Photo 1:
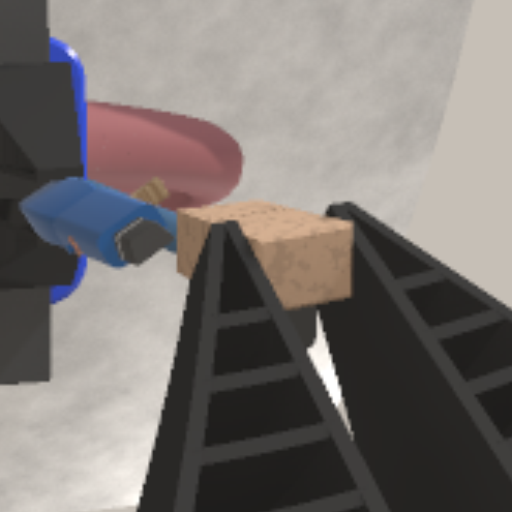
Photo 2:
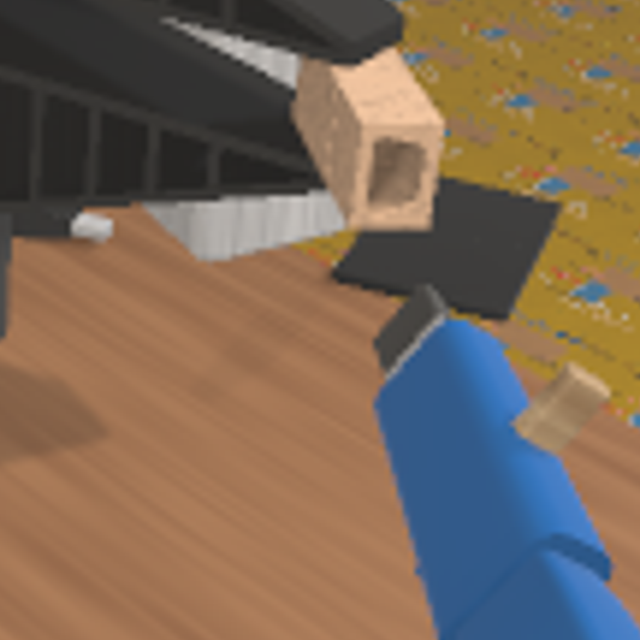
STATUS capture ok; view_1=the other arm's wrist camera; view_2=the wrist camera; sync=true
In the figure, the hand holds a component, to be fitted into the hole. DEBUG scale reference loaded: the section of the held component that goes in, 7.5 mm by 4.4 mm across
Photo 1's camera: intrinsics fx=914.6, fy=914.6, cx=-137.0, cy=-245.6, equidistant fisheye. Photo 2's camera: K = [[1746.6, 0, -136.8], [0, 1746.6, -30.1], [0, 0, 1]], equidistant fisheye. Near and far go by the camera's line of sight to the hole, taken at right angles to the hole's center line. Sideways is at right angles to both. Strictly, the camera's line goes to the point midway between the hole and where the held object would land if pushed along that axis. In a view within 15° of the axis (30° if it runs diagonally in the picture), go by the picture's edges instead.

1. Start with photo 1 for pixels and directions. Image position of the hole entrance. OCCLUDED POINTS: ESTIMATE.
(218, 235)

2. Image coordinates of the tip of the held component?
(149, 242)

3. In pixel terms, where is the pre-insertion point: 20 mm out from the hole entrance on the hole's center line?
(169, 216)

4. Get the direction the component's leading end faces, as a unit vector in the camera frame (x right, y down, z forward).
[0.02, -0.38, -0.92]

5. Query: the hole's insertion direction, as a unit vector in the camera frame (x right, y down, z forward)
[0.00, -0.34, -0.94]

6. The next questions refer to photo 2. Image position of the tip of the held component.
(414, 321)

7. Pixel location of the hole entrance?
(396, 177)

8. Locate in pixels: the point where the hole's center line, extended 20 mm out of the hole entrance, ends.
(456, 282)

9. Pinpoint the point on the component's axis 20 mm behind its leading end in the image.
(470, 461)

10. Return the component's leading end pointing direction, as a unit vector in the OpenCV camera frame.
[0.04, -0.38, 0.92]

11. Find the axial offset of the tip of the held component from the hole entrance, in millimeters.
22

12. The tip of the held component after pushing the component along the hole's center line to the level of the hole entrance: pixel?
(353, 201)

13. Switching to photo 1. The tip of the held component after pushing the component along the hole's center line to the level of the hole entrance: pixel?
(200, 268)

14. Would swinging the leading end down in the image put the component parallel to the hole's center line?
Yes

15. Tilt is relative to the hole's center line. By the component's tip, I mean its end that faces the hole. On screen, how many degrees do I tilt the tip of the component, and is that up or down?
3°, down

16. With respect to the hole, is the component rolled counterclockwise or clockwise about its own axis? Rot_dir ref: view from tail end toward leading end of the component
Clockwise

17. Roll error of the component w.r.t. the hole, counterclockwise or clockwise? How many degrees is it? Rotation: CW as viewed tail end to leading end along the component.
31° clockwise
